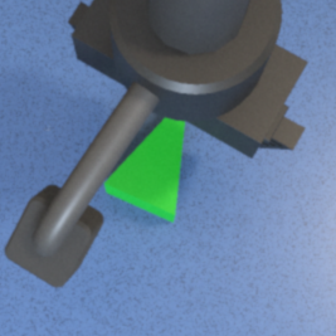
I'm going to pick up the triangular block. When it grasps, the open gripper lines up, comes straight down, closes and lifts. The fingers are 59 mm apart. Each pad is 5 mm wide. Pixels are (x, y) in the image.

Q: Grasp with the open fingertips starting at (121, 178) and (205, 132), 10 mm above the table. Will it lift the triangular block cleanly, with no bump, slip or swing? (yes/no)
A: no
